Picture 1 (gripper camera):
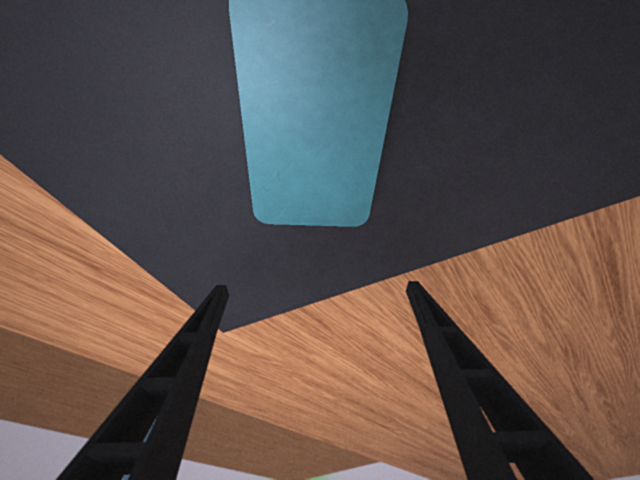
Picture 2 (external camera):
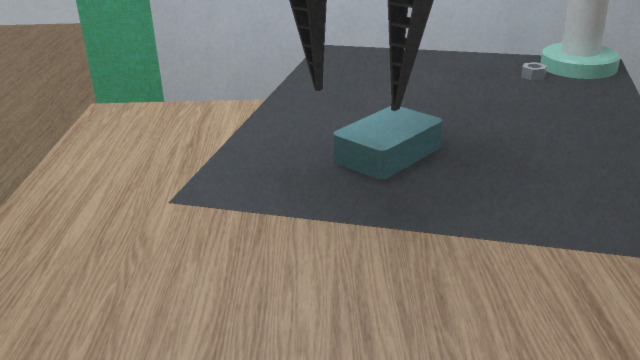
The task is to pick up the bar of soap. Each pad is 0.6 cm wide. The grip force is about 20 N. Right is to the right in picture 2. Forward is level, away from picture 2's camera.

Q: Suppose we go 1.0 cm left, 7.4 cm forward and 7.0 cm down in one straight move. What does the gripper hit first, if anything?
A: The bar of soap
